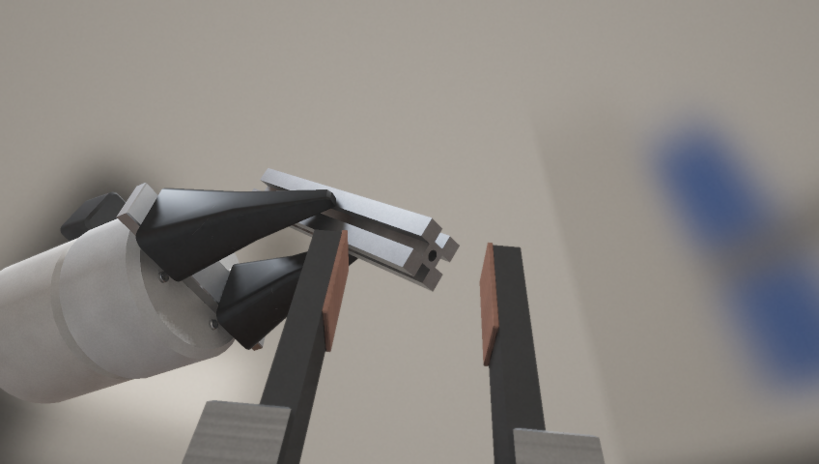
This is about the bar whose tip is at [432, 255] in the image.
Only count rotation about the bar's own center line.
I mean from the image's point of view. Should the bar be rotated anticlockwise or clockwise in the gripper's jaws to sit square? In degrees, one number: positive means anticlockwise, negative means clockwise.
-15.0

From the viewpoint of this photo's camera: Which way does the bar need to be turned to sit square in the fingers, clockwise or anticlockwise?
Clockwise

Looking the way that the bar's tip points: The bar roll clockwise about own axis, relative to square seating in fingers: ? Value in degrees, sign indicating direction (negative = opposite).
+15.0
